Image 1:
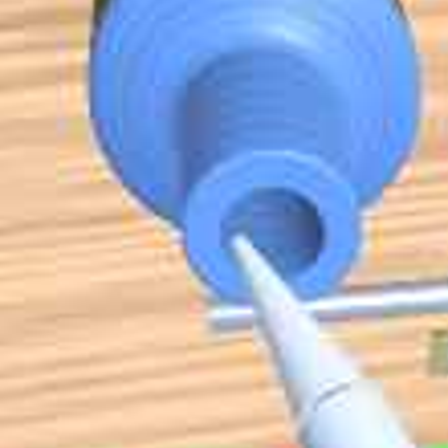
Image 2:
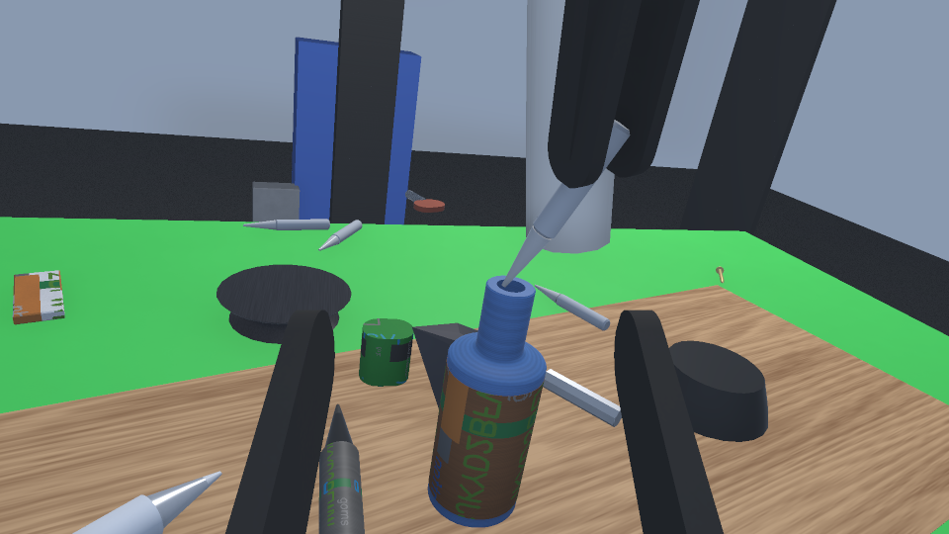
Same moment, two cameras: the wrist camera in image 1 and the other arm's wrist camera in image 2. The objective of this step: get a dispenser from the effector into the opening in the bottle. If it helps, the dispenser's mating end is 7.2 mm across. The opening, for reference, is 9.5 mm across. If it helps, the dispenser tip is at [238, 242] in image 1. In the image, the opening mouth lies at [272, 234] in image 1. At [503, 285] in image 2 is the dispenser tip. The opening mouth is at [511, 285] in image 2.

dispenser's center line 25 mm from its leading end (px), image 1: [354, 440]
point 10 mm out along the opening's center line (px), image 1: [279, 293]
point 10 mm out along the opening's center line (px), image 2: [516, 257]
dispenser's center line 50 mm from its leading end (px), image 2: [597, 156]
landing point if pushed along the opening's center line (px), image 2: [503, 287]
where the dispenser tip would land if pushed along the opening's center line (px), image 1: [238, 239]

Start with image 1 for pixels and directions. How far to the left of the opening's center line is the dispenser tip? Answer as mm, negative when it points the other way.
3.1

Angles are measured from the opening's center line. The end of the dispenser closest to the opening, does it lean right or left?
It leans left.

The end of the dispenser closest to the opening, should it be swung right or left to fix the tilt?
It should be swung right.

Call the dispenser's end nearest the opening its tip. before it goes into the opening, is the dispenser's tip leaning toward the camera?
yes

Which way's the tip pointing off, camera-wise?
Toward the camera.

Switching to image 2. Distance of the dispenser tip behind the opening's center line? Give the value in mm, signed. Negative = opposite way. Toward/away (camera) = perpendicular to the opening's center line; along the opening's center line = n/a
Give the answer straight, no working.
-2.0

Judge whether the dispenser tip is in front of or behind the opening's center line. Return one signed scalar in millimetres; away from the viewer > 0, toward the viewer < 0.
-2.0
